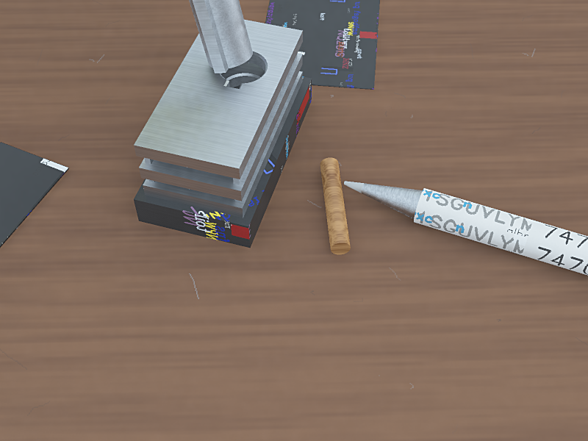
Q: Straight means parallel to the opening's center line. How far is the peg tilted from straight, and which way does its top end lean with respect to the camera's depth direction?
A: 14 degrees, top end away from the camera
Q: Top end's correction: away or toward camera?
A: toward
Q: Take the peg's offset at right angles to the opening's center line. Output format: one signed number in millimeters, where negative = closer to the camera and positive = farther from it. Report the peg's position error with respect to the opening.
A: 2
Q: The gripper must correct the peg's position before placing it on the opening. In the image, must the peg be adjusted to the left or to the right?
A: To the right
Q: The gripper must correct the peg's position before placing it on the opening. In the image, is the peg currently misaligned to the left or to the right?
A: To the left
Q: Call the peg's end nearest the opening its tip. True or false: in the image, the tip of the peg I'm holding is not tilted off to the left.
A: True
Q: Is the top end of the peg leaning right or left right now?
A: Left
